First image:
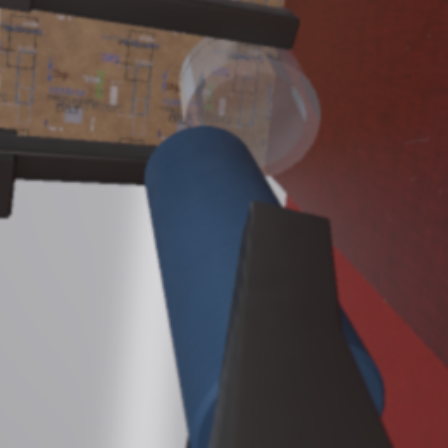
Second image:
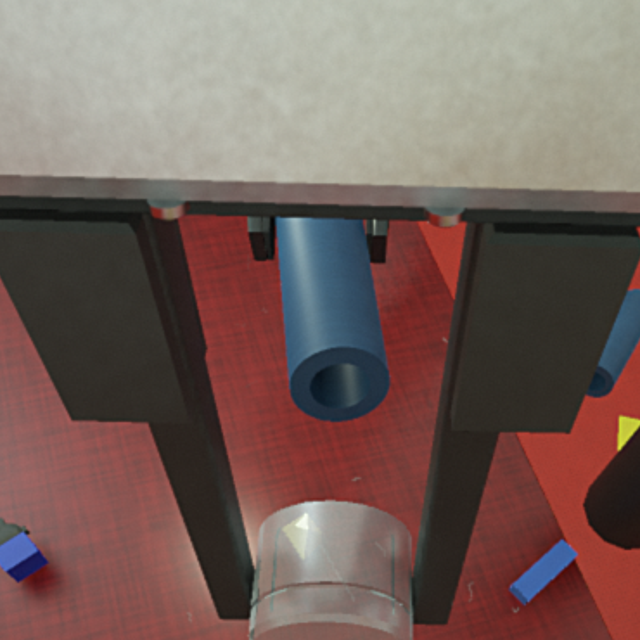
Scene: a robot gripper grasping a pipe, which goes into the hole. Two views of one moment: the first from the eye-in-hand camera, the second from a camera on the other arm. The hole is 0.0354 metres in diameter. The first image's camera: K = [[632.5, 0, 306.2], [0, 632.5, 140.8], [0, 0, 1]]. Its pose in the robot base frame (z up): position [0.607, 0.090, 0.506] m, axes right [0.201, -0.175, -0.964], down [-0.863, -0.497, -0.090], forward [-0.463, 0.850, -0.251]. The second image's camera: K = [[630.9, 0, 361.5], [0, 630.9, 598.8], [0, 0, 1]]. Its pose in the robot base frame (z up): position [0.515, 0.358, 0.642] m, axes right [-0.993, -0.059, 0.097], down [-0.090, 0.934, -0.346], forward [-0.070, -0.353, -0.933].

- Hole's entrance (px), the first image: [254, 121]
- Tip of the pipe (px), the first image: [201, 177]
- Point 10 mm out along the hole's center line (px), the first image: [258, 135]
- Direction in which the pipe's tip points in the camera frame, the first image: [-0.30, -0.36, 0.88]
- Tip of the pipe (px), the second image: [340, 387]
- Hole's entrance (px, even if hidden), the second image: [335, 541]
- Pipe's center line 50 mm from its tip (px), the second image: [325, 272]
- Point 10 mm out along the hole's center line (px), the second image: [336, 512]
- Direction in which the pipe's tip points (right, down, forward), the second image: [0.11, 0.90, -0.43]
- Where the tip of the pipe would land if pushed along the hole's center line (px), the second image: [334, 504]
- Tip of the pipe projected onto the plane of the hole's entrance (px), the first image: [191, 112]
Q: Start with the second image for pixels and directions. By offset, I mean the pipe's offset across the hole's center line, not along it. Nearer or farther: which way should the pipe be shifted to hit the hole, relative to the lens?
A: Farther
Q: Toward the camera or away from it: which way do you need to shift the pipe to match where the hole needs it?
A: Away
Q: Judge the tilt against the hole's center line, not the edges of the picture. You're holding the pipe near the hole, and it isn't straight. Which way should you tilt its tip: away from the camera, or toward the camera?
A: away
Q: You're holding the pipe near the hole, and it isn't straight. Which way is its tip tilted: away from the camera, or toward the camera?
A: toward
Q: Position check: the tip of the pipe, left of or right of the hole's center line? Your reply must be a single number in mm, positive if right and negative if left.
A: -0.7
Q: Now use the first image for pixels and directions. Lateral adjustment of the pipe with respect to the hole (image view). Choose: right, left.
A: Right
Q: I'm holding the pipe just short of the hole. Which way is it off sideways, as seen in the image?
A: Left.
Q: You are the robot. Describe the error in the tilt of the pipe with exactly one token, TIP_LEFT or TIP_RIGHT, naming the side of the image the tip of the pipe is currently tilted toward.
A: TIP_LEFT
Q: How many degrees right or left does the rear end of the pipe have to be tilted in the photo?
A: 5.5° left.
